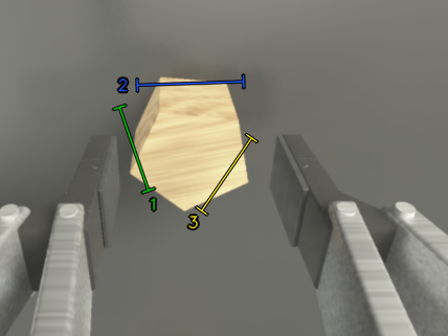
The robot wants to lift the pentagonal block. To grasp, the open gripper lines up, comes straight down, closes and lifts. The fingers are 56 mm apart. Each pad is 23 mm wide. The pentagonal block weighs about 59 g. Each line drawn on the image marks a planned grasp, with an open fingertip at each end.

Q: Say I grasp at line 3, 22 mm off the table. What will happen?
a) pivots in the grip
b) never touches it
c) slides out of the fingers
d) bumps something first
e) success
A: d
